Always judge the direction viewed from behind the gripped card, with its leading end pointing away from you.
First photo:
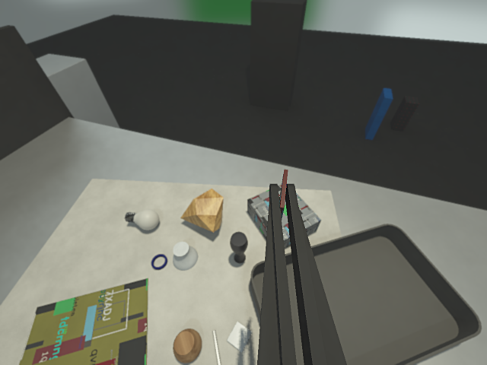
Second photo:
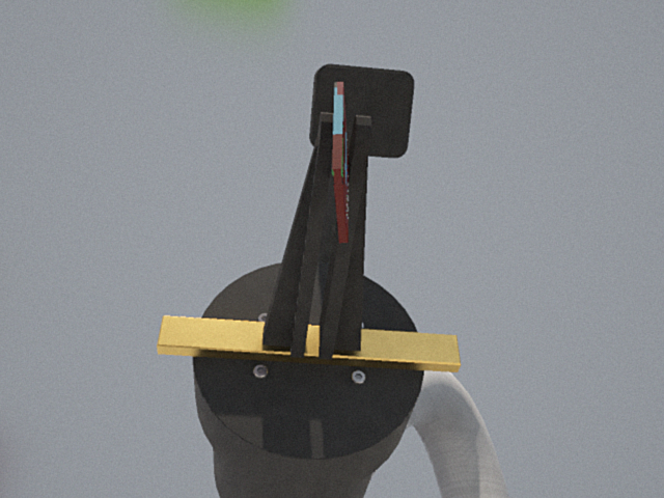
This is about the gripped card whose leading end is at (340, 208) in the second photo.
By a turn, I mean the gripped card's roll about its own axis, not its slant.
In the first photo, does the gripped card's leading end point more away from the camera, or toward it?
Away
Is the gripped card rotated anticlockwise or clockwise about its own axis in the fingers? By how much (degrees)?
Clockwise, 10.3°
